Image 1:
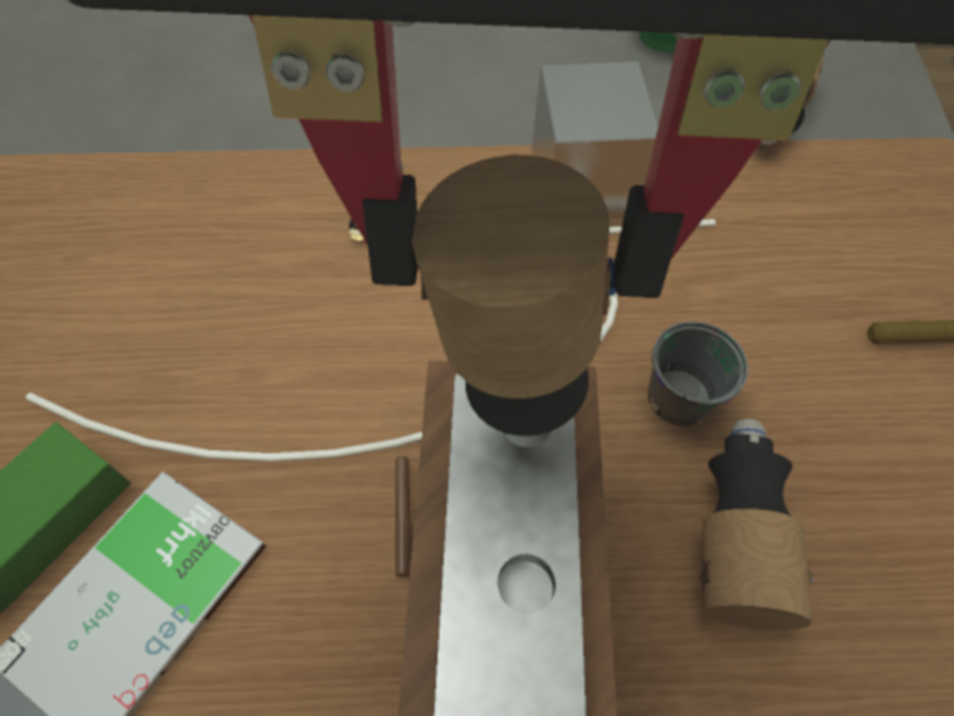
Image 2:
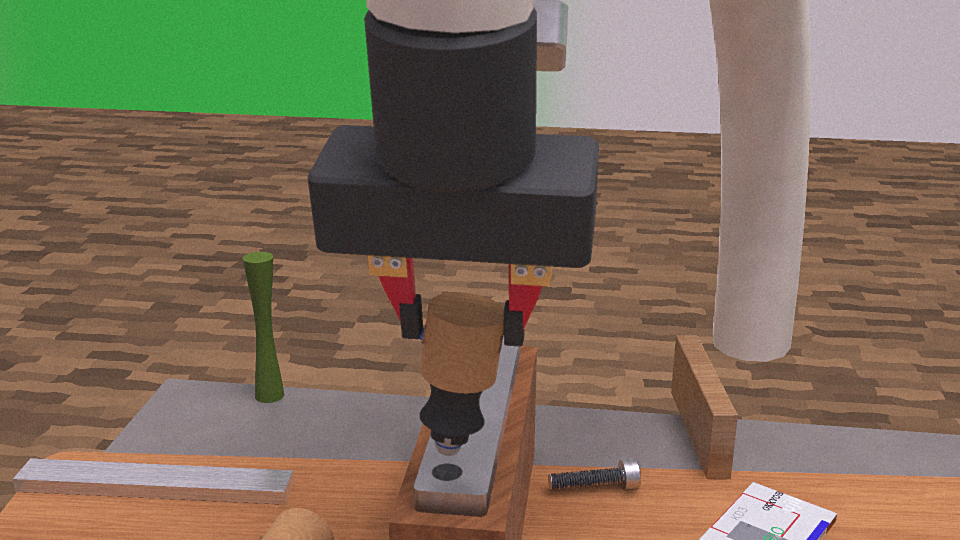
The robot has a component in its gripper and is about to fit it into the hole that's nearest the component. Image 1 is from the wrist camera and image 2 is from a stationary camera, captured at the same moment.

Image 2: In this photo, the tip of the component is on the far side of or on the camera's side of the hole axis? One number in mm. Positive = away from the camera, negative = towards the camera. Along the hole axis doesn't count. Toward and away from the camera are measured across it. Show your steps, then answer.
Image 2: tip at [447, 449], hole at [447, 472]
Image 1: tip at [529, 410], hole at [526, 422]
Let g be the gap along the axis, d the offset away from image 2's camera, and s the offset to the right in image 2
s ≈ 0.3 mm
In image 2 it looks 10.6 mm out along the axis: 0.83 g + 0.55 d = 10.6
In image 1 it looks 3.4 mm out along the axis: 0.43 g - 0.86 d - 0.29 s = 3.4
Solving: g = 11.6 mm, d = 1.8 mm
So: 1.8
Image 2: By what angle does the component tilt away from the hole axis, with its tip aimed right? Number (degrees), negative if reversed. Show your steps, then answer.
Tip at [447, 449]
50 mm back along its center line: [460, 359]
If it were straight, that would be at [446, 357]
The difference has a component of 13.6 px right
At about 2.15 px/mm, that's 13.6 / 2.15 = 6.3 mm
Its back end leans asin(6.3 / 50) = 7° that way, so its tip points left
So: -7
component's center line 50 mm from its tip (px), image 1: [518, 307]
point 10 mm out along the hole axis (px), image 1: [529, 407]
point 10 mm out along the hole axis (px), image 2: [446, 454]
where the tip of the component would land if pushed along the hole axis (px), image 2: [447, 470]
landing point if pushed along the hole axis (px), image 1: [526, 428]
